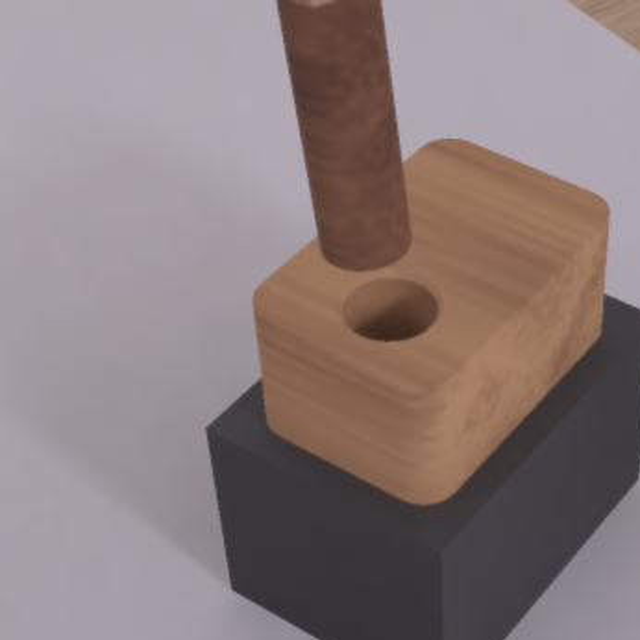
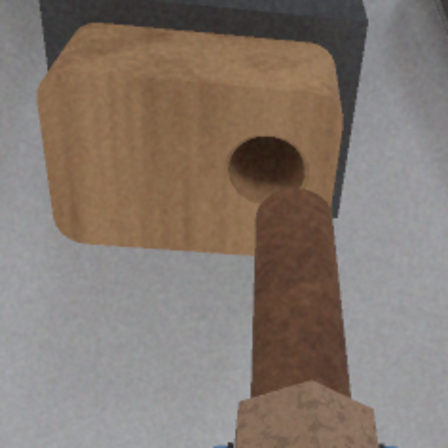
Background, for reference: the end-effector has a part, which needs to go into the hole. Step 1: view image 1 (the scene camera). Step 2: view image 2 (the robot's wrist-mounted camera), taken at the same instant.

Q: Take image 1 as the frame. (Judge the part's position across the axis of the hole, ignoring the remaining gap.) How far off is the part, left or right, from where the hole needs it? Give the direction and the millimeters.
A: 4 mm left

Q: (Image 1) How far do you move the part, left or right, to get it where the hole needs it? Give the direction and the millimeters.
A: 4 mm right

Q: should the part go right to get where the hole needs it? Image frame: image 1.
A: yes

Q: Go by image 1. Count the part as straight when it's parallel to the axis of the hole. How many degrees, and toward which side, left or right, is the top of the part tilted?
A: 4 degrees, left

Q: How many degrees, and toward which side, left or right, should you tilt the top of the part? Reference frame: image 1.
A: 4 degrees, right

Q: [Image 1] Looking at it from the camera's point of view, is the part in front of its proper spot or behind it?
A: front

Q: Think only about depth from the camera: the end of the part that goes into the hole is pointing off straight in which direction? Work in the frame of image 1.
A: Toward the camera

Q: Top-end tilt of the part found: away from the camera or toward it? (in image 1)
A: The top end is tilted 2° away from the camera.
